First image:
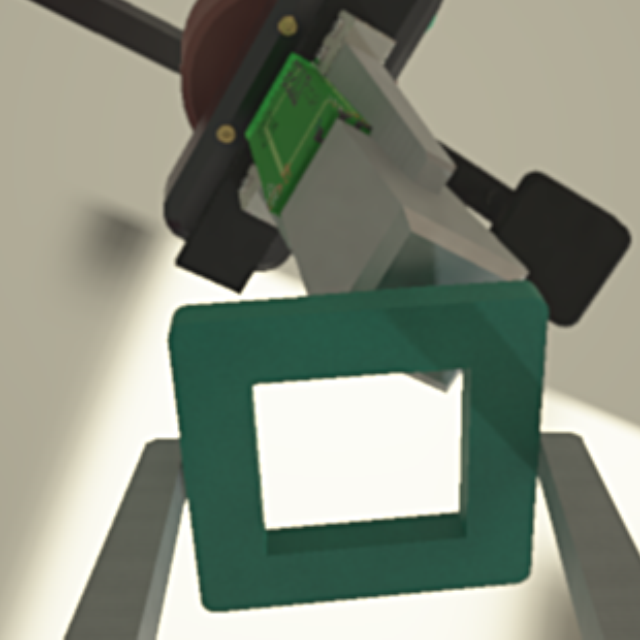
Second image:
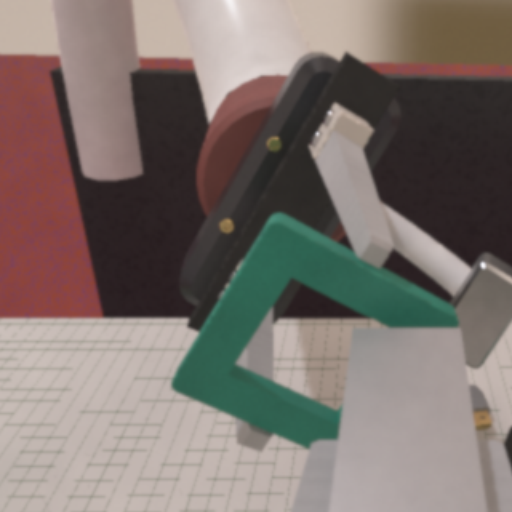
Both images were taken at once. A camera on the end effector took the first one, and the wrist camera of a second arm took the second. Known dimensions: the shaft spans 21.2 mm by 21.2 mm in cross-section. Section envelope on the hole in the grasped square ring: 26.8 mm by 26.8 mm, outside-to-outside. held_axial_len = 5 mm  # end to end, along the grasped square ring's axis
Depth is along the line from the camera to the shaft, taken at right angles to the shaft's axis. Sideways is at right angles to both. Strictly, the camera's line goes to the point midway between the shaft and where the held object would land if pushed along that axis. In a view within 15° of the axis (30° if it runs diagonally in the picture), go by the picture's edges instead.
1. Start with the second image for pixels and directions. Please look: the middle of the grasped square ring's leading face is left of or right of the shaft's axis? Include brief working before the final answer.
Leading end at (315, 354), shaft at (406, 364)
Gap along the axis ≈ 3.4 mm
Pushed straight on, it lands at (313, 365)
Its miss has a component of 92.5 px left
Scale that way ≈ 4.85 px/mm
Offset = 92.5 / 4.85 = 19.1 mm
Answer: left
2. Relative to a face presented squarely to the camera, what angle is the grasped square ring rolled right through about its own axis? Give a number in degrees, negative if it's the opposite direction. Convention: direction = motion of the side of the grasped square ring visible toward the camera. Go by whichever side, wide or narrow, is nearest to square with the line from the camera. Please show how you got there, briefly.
Across its leading end, its midline runs from (217, 307) to (404, 397)
Square to the camera, that would run from (204, 350) to (421, 359)
So it's rolled about 27° right
Answer: 27
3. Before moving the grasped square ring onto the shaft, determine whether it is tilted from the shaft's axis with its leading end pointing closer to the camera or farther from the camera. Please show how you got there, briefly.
Leading end at (315, 354)
10 mm back along its center line: (317, 329)
If it were straight, that would be at (321, 327)
The difference has a component of 2.6 px farther from the camera
At about 3.64 px/mm, that's 2.6 / 3.64 = 0.7 mm
Its back end leans asin(0.7 / 10) = 4° that way, so its leading end points closer to the camera
Answer: closer
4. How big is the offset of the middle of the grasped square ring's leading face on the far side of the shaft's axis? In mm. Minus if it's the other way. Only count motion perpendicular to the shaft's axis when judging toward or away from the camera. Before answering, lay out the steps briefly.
The second image: leading end at (315, 354), shaft at (406, 364)
The first image: leading end at (360, 440), shaft at (430, 311)
Let g be the gap along the axis, d the offset away from the second image's camera, and s the offset to the right in the second image
s ≈ -19.1 mm
In the second image it looks 2.1 mm out along the axis: 0.63 g - 0.77 d - 0.09 s = 2.1
In the first image it looks -16.9 mm across the axis (right is positive): -0.57 d + 0.82 s = -16.9
Solving: g = 3.3 mm, d = 2.2 mm
Answer: 2.2
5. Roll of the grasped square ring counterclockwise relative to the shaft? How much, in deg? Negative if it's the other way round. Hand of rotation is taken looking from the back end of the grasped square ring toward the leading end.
34
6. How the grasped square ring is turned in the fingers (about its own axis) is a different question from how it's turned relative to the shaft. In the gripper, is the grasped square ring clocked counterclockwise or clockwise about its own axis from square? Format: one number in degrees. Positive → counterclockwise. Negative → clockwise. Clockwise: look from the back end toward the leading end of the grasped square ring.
0
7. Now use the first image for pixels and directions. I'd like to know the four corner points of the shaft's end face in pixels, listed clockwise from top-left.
(411, 230), (515, 284), (447, 386), (343, 339)
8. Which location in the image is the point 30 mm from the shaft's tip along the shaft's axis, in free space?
(521, 458)
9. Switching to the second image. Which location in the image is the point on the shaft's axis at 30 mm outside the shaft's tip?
(406, 287)
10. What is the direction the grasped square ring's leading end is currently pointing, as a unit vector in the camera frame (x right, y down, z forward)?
[0.09, 0.36, -0.93]
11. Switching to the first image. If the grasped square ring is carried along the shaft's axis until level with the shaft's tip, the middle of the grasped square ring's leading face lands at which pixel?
(355, 425)
